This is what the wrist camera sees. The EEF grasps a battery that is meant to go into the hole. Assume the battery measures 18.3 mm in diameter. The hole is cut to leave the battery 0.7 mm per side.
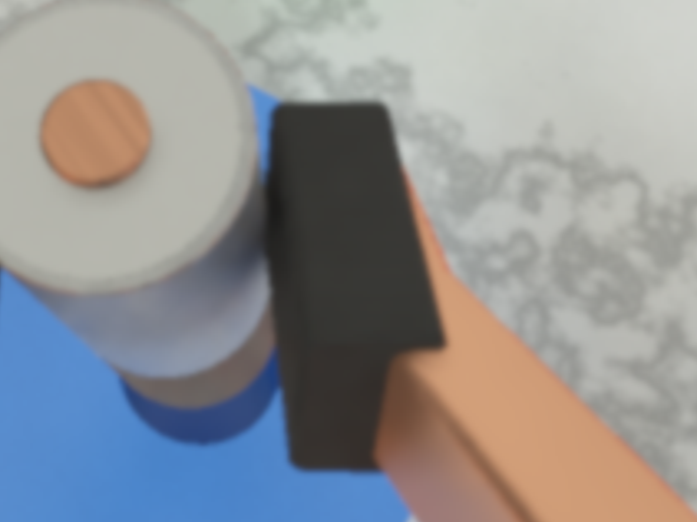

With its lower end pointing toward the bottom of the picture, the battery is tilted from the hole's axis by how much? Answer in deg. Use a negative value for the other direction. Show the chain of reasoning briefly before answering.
Lower end at (188, 318)
50 mm back along its center line: (128, 200)
If it were straight, that would be at (186, 128)
The difference has a component of 68.7 px toward the bottom of the picture
At about 13.56 px/mm, that's 68.7 / 13.56 = 5.1 mm
Its tail end leans asin(5.1 / 50) = 6° that way, so its lower end points toward the top of the picture
Answer: -6

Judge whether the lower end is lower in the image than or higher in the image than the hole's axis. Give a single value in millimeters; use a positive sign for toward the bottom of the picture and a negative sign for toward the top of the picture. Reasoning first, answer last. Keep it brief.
Lower end at (188, 318), hole at (198, 362)
Gap along the axis ≈ 24.5 mm
Pushed straight in, it lands at (189, 371)
Its miss has a component of 9.6 px toward the bottom of the picture
Scale that way ≈ 8.25 px/mm
Offset = 9.6 / 8.25 = 1.2 mm
Answer: +1.2

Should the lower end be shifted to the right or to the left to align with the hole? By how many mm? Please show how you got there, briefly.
Lower end at (188, 318), hole at (198, 362)
Gap along the axis ≈ 24.5 mm
Pushed straight in, it lands at (189, 371)
Its miss has a component of 9.9 px to the left
Scale that way ≈ 8.32 px/mm
Offset = 9.9 / 8.32 = 1.2 mm
Answer: Right, 1.2 mm

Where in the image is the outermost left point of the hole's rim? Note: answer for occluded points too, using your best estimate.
(117, 363)

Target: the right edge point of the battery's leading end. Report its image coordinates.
(277, 315)

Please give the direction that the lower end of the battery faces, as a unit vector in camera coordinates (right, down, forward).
[0.15, 0.32, 0.94]

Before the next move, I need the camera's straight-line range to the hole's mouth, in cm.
16.3 cm
